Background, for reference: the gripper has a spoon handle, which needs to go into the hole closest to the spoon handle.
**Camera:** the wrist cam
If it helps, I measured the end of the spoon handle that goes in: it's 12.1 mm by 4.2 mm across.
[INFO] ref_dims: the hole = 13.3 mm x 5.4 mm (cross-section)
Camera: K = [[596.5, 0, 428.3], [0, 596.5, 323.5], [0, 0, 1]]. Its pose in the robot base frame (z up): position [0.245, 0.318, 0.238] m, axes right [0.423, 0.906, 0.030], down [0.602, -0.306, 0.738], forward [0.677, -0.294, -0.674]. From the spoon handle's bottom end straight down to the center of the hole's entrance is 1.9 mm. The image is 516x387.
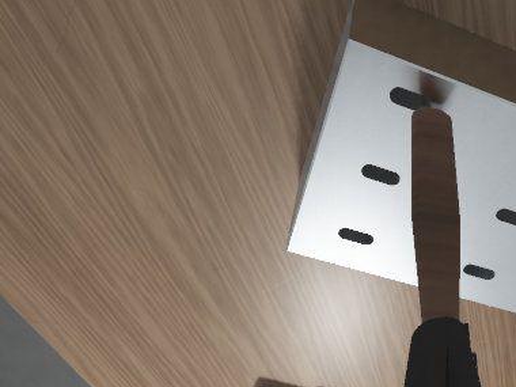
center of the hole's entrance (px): (410,100)
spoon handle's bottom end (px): (431,111)
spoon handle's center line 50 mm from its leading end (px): (435,214)
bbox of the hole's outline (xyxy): [389, 87, 432, 113]
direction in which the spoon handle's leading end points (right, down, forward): [-0.02, -0.74, 0.67]
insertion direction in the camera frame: [-0.03, -0.74, 0.67]
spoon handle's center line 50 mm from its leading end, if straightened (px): (438,213)
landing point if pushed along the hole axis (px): (431,108)
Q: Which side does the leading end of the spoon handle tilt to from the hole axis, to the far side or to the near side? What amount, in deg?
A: 0°
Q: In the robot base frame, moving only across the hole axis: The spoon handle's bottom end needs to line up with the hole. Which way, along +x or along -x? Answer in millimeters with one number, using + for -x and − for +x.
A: 5.1
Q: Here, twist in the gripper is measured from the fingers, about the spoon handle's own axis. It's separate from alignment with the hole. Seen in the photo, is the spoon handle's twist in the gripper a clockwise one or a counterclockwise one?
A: It's a clockwise twist.
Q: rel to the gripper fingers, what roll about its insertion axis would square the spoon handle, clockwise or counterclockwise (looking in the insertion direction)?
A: counterclockwise
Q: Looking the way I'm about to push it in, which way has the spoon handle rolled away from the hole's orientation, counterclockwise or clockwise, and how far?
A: Counterclockwise, 11°.
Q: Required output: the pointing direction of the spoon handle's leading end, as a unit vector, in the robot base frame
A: [0.00, 0.01, -1.00]
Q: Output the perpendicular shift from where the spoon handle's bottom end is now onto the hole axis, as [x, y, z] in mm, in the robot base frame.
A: [-5.1, -4.4, 0.0]
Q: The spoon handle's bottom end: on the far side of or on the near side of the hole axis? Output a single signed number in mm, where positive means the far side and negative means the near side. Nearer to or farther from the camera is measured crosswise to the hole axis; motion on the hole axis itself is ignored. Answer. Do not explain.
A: 2.9
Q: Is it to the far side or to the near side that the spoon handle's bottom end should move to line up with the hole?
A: near side
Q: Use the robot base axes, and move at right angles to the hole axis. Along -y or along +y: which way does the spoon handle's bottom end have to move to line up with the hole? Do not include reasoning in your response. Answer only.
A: -y
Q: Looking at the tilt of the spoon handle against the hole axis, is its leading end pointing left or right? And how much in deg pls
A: right, 1°
